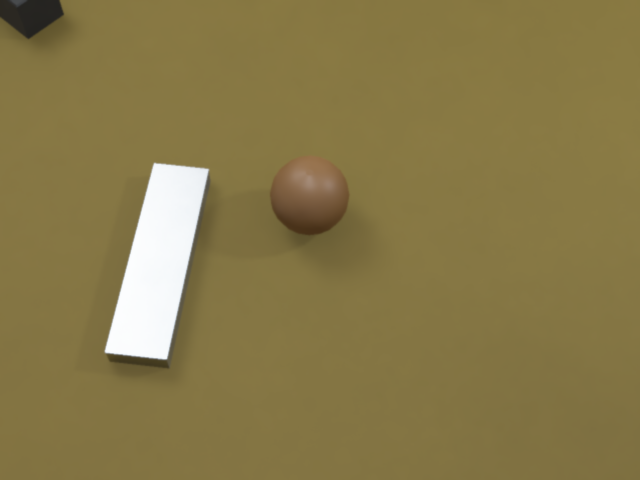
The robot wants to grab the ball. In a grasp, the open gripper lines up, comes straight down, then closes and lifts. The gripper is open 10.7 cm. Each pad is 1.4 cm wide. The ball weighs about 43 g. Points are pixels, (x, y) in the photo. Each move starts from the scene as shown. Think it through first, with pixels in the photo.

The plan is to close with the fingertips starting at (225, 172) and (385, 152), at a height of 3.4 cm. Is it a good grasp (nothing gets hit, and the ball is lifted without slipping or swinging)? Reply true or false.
Way in: clear.
The fingers overlap it by 1.4 cm from their tips.
They meet a corner or a slope.
That's too steep for friction to hold.
Answer: false

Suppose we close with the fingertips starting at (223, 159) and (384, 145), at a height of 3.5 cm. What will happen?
Way in: clear.
The fingers overlap it by 0.6 cm from their tips.
They meet a corner or a slope.
That's too steep for friction to hold.
Answer: It slips out as the fingers close.

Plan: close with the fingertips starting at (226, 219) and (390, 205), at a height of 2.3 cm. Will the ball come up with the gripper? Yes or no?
Way in: clear.
The fingers overlap it by 2.8 cm from their tips.
Width at the pads: 5.0 cm
Once gripped, the pads press on it about 10° from head-on.
Weight: about 43 g
Center of mass: (309, 195), 1.2 cm horizontally from the middle of where it's gripped
The pads can hold that.
Answer: Yes

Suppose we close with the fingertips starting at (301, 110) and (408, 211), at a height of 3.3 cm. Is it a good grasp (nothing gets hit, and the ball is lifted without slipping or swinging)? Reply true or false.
Way in: clear.
Between the pads: nothing. They close 0.6 cm to the side of it.
Answer: false

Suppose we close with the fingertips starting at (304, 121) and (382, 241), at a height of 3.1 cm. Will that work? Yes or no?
Way in: clear.
The fingers overlap it by 1.5 cm from their tips.
They meet a corner or a slope.
That's too steep for friction to hold.
Answer: No

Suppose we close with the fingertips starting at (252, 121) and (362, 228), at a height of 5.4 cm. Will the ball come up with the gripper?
Way in: clear.
Between the pads: nothing. They close 0.2 cm short of it.
Answer: No.

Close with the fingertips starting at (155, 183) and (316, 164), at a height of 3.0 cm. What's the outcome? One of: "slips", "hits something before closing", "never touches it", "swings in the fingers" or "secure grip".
Way in: a finger hits the ball at (319, 159).
Answer: hits something before closing

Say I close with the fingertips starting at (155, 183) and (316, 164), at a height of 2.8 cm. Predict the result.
Way in: a finger hits the ball at (318, 157).
Answer: A finger hits the ball on the way in.
